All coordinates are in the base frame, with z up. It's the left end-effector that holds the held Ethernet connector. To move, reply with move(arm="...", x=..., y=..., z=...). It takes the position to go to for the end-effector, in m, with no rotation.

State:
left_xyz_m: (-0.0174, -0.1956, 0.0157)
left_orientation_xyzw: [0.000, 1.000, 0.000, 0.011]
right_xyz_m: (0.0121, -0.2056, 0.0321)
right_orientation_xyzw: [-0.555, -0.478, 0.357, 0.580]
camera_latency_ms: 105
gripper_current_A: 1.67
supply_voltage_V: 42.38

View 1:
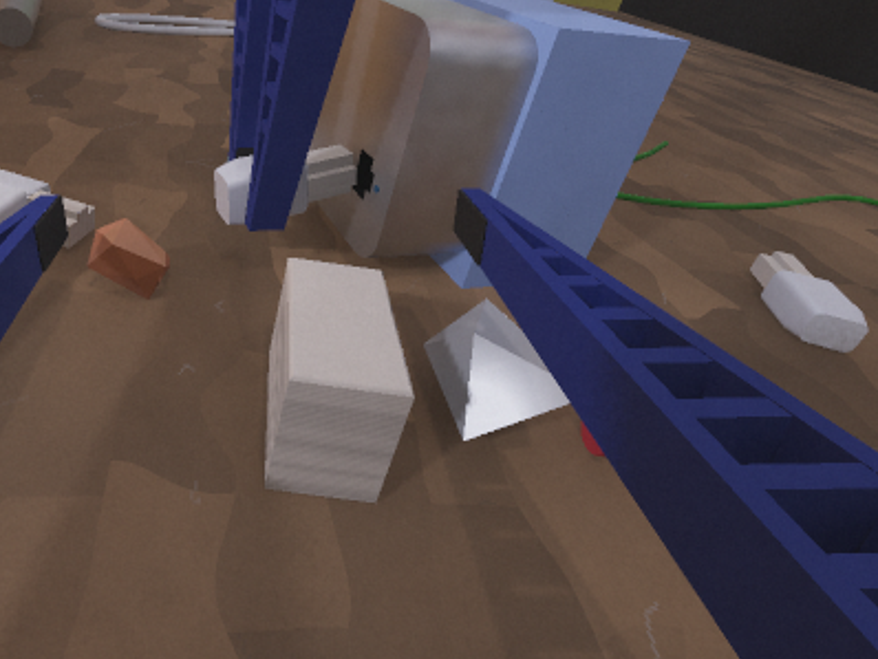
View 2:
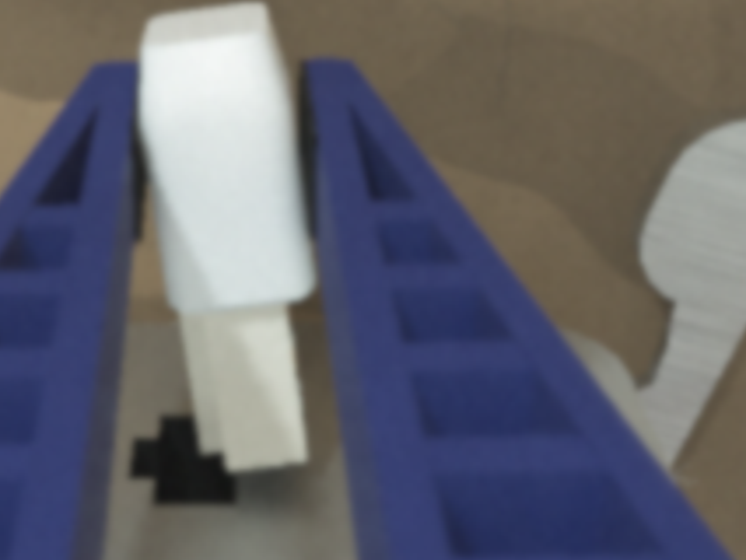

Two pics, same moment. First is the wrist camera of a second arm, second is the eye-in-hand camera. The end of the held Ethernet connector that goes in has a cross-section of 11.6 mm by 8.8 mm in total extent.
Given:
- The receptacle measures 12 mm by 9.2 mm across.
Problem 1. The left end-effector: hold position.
move(arm="left", x=-0.0174, y=-0.1956, z=0.0157)
